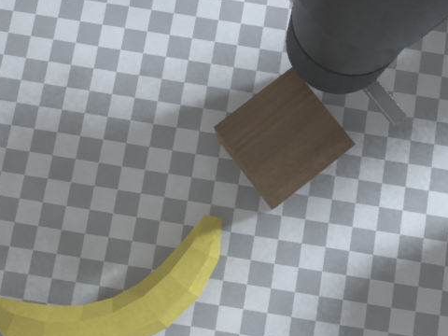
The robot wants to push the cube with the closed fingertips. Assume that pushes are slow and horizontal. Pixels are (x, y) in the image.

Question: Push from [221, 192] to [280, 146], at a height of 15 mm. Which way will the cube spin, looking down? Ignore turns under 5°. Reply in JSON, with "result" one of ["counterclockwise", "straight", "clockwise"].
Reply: {"result": "straight"}
